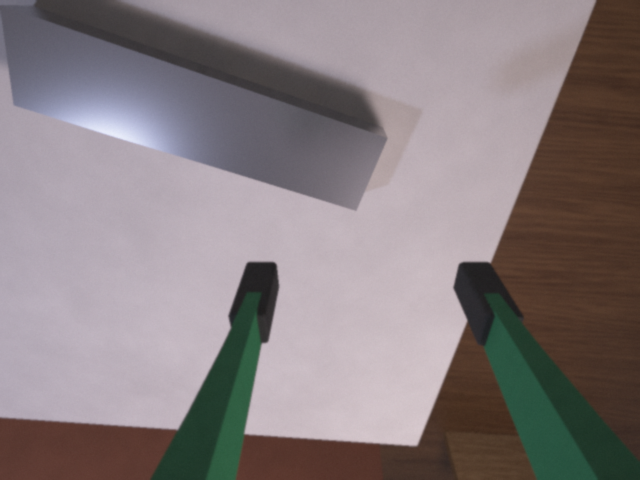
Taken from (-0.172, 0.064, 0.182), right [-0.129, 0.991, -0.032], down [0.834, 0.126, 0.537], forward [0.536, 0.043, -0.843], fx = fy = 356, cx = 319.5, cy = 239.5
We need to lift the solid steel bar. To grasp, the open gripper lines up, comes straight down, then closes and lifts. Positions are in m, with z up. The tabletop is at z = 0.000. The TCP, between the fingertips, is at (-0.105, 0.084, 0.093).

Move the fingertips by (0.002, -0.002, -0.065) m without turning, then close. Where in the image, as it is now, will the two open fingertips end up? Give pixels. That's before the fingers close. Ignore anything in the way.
(291, 192) and (408, 192)

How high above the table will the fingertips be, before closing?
0.028 m

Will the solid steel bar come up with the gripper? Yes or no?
No

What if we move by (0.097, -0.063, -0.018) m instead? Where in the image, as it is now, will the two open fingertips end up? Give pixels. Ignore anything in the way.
(142, 390) and (252, 392)

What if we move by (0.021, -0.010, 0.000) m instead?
(246, 320) and (406, 321)

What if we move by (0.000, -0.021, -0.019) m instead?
(225, 235) and (380, 235)

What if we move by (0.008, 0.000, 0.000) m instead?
(276, 294) and (447, 294)

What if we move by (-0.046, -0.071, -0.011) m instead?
(29, 82) and (235, 78)

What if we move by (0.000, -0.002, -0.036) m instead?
(284, 218) and (423, 218)

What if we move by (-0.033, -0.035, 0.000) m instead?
(154, 161) and (365, 159)
